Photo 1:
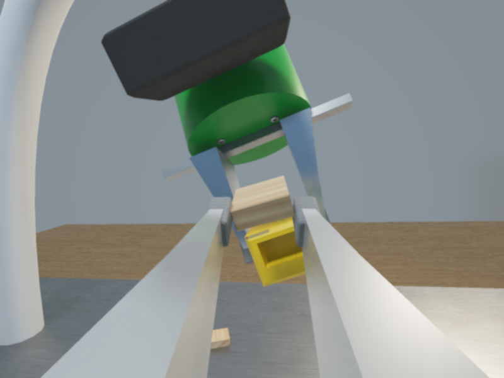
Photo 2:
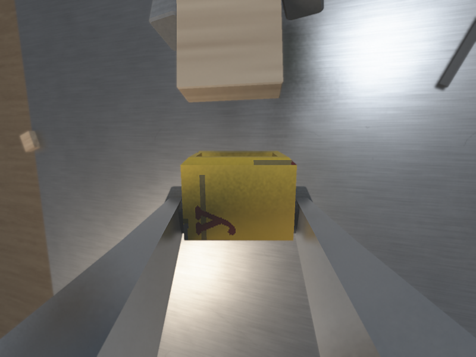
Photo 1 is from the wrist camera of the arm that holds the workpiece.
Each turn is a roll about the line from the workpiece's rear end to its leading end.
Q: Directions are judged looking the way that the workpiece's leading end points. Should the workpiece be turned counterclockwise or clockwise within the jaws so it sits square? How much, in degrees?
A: 16.6° clockwise

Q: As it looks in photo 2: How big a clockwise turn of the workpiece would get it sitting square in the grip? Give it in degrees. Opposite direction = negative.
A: -16.6

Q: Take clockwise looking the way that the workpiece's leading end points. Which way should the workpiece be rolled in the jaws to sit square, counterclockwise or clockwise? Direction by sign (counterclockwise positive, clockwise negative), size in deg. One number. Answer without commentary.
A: -16.6
